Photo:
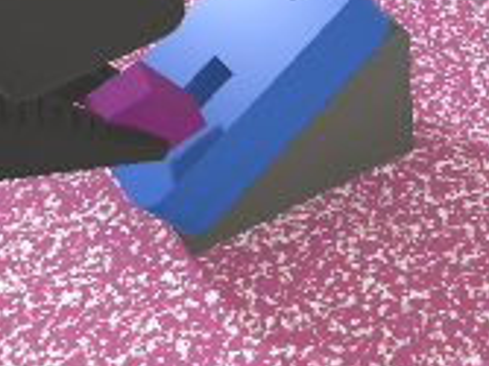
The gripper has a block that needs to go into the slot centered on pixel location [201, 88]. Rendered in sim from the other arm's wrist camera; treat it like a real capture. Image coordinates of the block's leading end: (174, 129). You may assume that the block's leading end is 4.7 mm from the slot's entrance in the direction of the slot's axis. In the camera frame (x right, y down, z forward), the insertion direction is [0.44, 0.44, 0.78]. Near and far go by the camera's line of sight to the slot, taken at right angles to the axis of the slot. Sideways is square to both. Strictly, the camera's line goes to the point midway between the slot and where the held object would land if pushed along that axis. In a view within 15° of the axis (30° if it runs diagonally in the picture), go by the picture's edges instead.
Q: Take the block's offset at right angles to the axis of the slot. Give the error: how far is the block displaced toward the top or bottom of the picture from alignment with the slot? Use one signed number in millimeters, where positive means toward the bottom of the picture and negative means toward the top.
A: +15 mm
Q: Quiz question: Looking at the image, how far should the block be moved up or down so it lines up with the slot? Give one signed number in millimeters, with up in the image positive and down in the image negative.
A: +15 mm
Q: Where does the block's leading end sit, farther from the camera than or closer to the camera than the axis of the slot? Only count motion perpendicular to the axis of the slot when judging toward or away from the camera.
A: closer
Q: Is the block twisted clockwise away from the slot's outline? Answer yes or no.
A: Yes
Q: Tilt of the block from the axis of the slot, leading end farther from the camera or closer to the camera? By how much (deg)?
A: 11° farther
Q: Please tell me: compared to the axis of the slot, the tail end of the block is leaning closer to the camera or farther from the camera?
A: closer
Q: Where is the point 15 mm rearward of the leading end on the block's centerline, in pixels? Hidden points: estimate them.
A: (145, 112)
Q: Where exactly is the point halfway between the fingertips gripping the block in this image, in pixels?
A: (162, 127)
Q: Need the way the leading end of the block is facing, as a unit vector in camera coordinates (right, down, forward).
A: [0.33, 0.32, 0.89]
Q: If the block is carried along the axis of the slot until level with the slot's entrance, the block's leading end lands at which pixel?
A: (184, 136)
